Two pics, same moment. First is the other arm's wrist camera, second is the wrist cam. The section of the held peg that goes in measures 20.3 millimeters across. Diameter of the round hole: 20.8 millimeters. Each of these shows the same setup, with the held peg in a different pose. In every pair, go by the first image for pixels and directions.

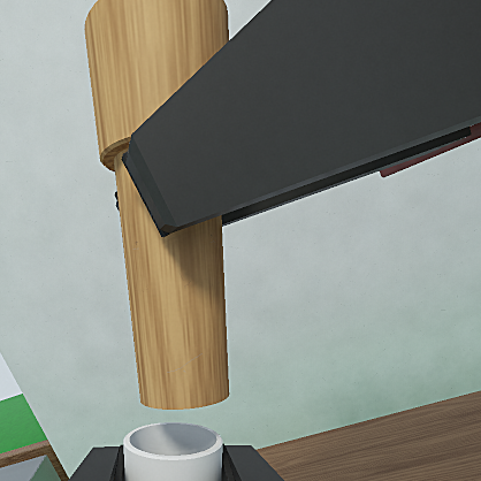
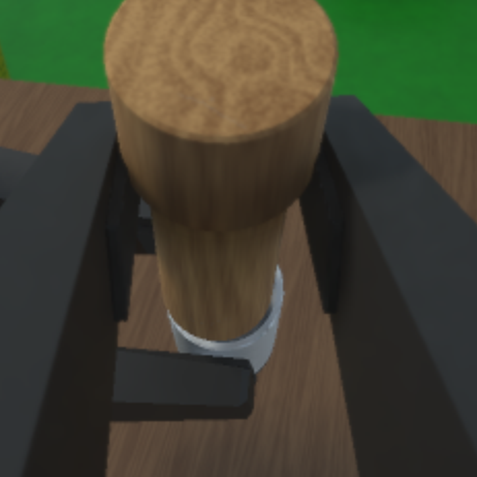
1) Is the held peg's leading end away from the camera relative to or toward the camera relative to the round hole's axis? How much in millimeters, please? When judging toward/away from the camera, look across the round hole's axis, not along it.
toward, 0.6 mm
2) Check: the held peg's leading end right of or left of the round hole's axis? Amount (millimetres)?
right, 2.7 mm
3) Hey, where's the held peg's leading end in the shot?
[184, 396]

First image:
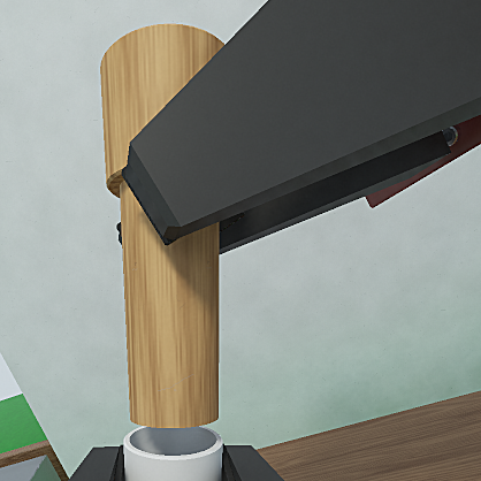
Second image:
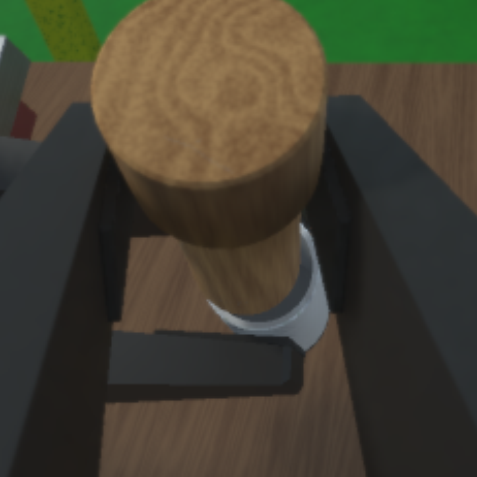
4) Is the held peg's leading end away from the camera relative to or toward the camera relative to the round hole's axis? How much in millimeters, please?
toward, 1.7 mm
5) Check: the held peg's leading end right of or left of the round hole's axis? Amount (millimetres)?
right, 0.3 mm
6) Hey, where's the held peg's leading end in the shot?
[174, 417]

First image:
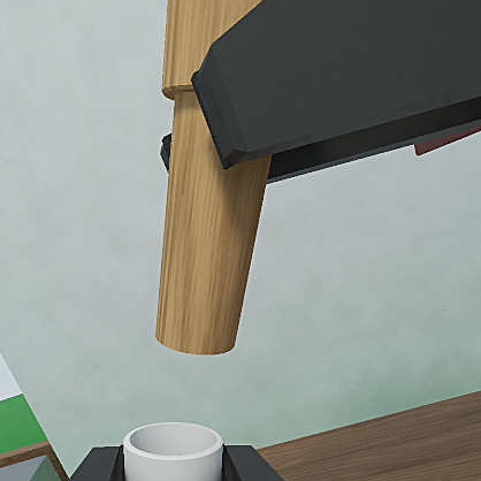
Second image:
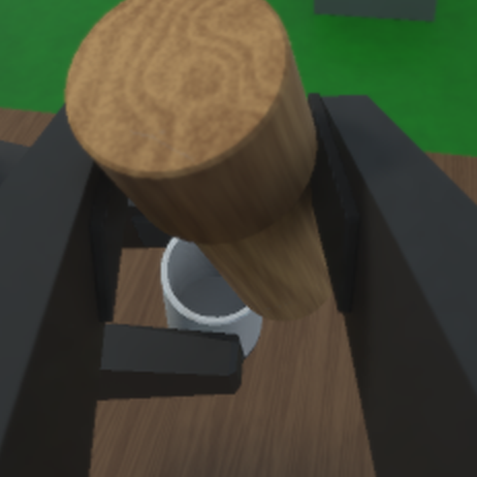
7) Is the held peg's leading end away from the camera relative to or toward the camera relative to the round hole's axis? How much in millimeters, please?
away, 13.8 mm
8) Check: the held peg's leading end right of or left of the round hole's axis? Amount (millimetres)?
right, 5.3 mm
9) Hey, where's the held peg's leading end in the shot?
[195, 338]
